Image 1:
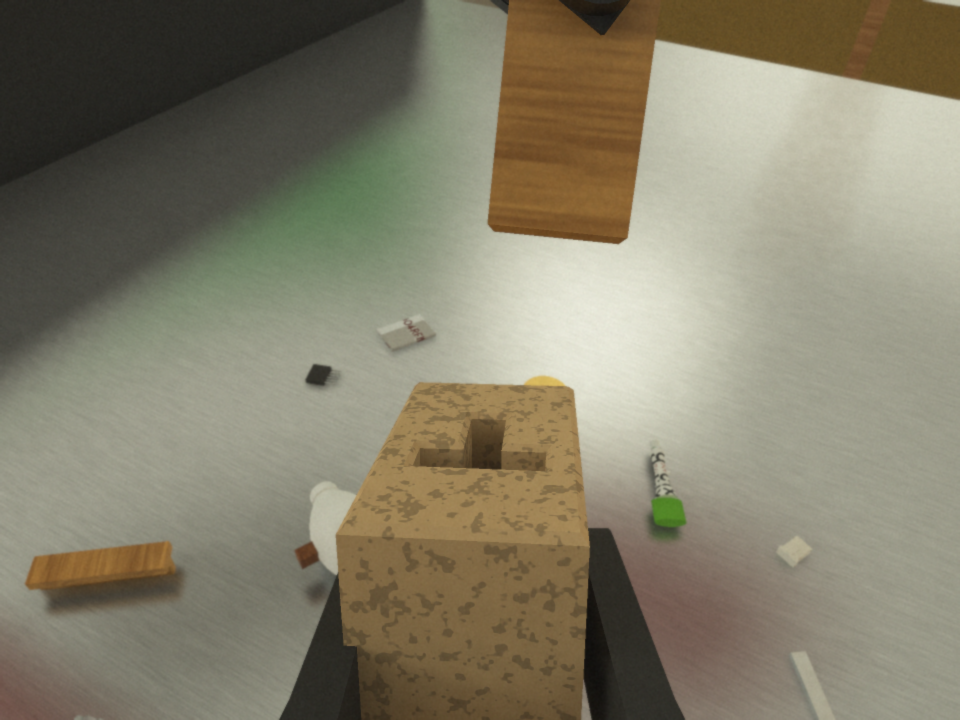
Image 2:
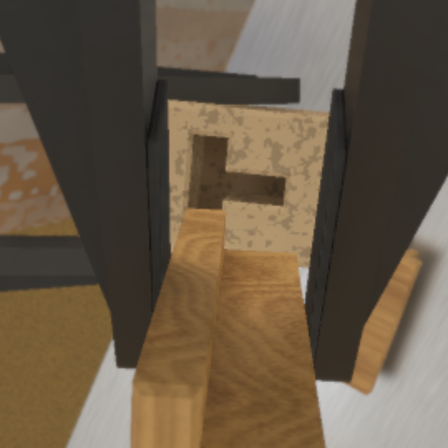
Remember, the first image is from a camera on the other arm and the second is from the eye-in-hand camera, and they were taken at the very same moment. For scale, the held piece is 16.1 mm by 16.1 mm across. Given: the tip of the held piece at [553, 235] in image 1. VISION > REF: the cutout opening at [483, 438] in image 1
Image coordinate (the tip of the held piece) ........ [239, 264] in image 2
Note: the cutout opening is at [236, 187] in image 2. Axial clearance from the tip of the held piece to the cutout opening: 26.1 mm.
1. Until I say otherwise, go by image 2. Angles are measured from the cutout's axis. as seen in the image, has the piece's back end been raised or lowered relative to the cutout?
it's been lowered.

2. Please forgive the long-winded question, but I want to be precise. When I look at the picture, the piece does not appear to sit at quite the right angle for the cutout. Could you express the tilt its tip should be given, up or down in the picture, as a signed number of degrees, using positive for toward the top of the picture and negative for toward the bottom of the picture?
-6°

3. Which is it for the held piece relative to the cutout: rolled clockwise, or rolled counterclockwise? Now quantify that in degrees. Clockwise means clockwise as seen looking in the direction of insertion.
Counterclockwise, 2°

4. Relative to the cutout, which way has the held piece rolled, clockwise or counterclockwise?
Counterclockwise

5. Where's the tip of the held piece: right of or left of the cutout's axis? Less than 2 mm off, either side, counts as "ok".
Right

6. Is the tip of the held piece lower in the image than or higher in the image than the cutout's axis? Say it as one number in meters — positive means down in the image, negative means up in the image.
+0.009

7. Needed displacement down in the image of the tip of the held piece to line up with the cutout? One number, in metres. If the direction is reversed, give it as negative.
-0.009

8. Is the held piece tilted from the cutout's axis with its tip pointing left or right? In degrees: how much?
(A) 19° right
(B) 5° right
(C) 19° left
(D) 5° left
D

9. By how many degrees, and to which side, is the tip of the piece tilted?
5° to the left
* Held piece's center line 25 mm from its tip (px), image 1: [578, 23]
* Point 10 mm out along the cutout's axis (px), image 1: [483, 366]
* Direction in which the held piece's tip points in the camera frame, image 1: [-0.10, 0.97, 0.20]
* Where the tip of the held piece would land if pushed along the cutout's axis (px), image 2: [256, 238]
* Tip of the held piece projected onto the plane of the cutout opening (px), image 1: [547, 427]
